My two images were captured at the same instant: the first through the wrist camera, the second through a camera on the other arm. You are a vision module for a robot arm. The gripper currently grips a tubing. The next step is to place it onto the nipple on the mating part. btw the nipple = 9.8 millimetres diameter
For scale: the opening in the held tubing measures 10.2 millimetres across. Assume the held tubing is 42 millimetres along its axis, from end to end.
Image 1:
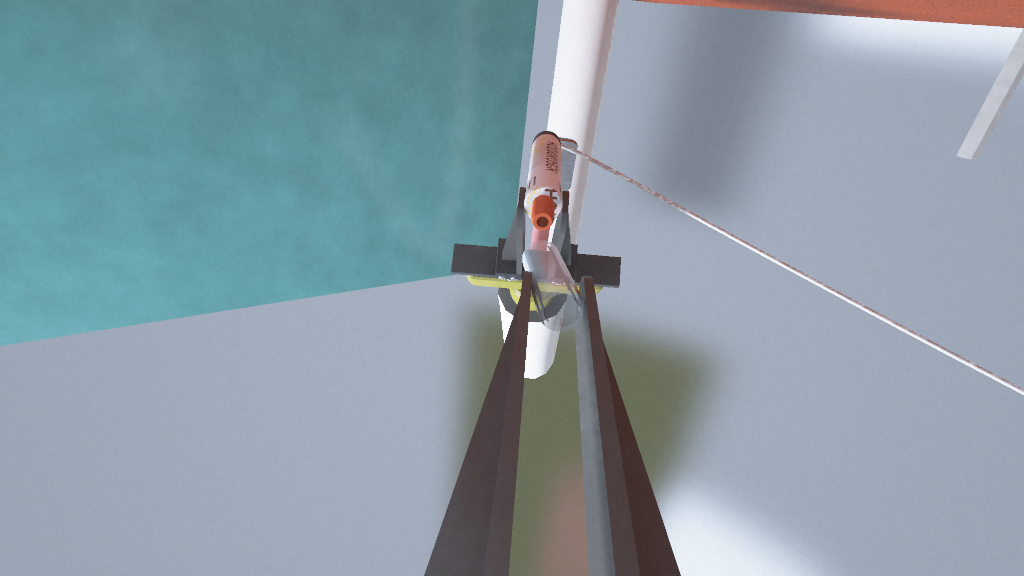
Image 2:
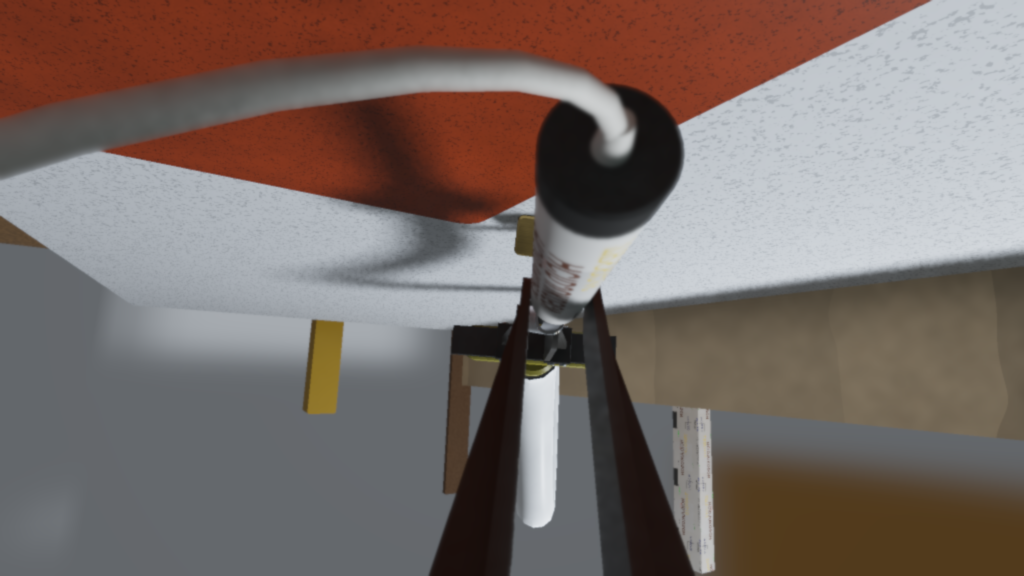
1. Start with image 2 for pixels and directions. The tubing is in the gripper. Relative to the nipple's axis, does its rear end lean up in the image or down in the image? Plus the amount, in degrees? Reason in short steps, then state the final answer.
Leading end at [549, 319]
30 mm back along its center line: [537, 319]
If it were straight, that would be at [547, 327]
The difference has a component of 8.1 px up in the image
At about 2.08 px/mm, that's 8.1 / 2.08 = 3.9 mm
Its rear end leans asin(3.9 / 30) = 7° that way, so its leading end points down in the image
=> 7 degrees up
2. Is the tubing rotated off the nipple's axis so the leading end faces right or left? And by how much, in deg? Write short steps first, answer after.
Leading end at [549, 319]
30 mm back along its center line: [537, 319]
If it were straight, that would be at [547, 327]
The difference has a component of 9.2 px left
At about 2.1 px/mm, that's 9.2 / 2.1 = 4.4 mm
Its rear end leans asin(4.4 / 30) = 8° that way, so its leading end points right
=> 8 degrees right
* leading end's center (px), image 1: [540, 257]
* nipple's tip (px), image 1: [542, 221]
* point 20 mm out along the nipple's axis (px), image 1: [541, 242]
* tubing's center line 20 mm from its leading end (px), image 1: [549, 279]
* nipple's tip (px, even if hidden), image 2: [554, 307]
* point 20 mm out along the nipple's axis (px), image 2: [551, 314]
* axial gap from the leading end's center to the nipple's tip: 32.3 mm
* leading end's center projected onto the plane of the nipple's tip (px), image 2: [554, 307]
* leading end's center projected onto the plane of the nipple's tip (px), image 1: [542, 222]
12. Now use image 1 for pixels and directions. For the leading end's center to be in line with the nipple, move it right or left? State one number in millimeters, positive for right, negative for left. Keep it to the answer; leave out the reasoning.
-0.1
